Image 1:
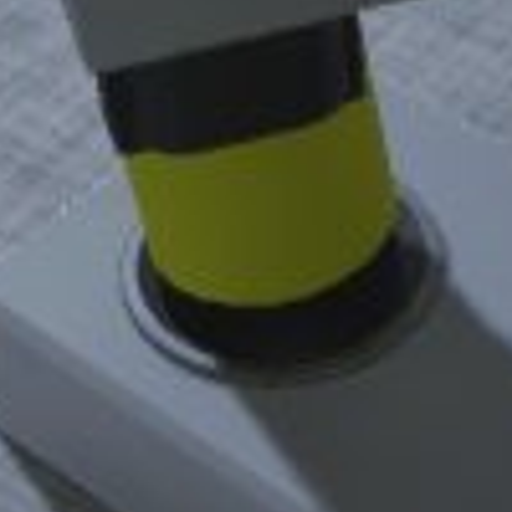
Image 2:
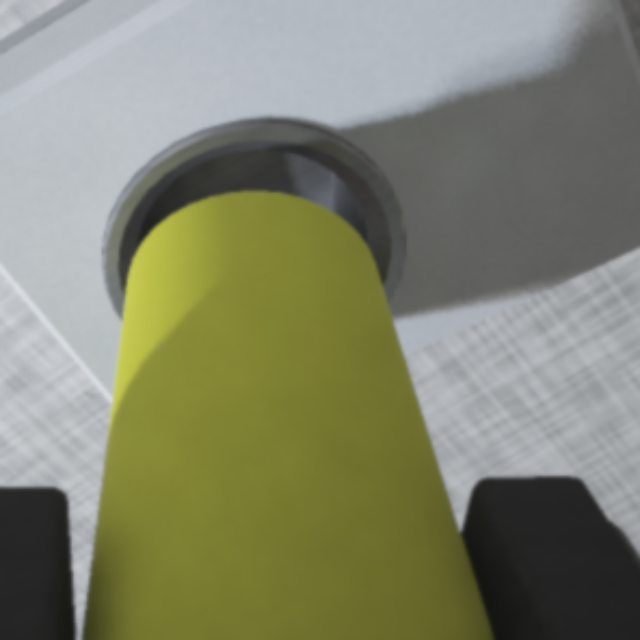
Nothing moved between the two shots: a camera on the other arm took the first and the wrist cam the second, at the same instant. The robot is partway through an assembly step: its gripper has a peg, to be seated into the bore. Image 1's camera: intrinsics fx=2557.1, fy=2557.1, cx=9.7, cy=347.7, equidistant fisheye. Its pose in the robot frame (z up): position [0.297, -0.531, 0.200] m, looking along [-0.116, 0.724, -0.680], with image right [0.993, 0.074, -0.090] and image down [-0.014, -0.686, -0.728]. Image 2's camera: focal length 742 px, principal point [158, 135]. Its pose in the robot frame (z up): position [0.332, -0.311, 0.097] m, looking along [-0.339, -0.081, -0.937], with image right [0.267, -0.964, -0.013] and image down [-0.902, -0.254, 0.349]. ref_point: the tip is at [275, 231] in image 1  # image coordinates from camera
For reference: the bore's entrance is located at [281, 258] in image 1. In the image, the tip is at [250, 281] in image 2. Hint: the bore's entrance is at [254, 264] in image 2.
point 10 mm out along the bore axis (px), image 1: [273, 188]
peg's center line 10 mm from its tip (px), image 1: [256, 157]
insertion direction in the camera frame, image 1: [0.15, 0.68, 0.71]
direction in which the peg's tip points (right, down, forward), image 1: [0.25, 0.71, 0.66]
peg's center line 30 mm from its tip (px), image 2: [273, 559]
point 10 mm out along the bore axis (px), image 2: [269, 322]
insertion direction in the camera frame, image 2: [-0.03, -0.41, 0.91]
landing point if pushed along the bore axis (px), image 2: [246, 265]
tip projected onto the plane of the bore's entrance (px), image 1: [277, 252]

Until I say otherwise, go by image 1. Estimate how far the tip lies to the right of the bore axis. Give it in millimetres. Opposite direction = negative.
0

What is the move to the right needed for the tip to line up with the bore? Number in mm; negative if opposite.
0

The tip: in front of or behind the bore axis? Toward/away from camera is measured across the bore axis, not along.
behind

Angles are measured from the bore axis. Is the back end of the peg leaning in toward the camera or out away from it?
away

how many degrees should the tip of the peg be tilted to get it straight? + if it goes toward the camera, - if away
-3°

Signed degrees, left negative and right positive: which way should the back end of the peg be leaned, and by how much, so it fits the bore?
+6°

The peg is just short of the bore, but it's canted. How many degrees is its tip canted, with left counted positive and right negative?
-6°
